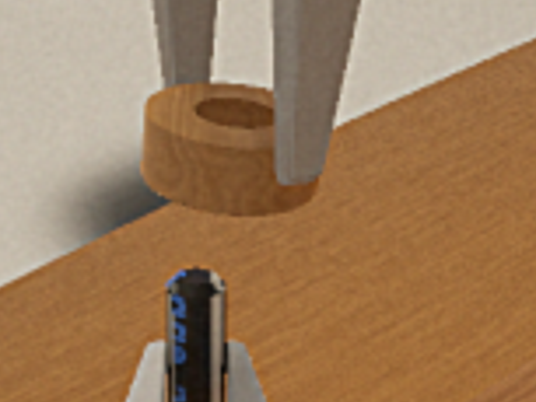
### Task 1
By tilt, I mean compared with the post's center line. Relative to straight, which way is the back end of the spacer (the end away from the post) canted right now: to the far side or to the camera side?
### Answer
Camera side

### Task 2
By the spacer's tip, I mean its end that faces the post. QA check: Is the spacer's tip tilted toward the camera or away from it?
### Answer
The tip is tilted 8.6° away from the camera.

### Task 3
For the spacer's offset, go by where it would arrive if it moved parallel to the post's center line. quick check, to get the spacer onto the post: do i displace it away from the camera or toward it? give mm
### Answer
away from the camera, 7.6 mm

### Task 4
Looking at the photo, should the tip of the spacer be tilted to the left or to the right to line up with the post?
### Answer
To the right.

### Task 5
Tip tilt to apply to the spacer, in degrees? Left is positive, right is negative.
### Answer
-5.0°

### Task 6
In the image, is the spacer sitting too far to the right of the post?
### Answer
Yes

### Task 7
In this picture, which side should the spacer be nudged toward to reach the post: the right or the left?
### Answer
It should be nudged toward the left.

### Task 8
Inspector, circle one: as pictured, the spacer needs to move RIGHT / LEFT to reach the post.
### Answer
Left
